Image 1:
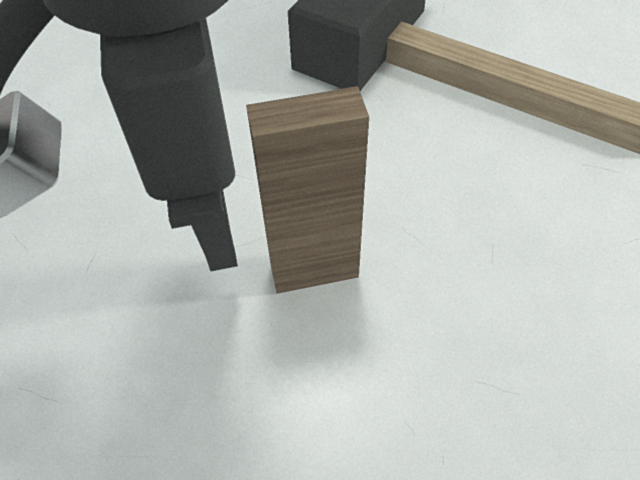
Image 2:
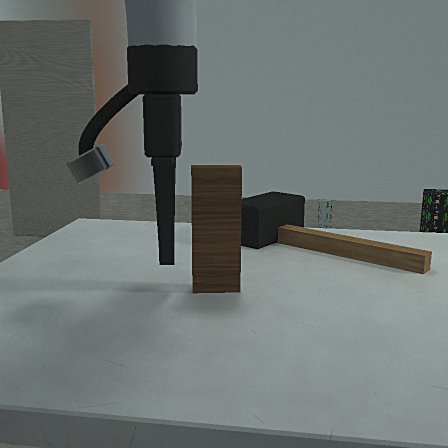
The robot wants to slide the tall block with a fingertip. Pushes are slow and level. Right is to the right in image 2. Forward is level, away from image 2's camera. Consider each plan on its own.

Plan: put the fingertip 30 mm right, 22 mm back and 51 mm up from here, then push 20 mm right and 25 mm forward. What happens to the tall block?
It starts to tip over.

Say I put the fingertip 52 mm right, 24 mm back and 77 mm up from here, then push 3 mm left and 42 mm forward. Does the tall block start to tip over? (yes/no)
yes
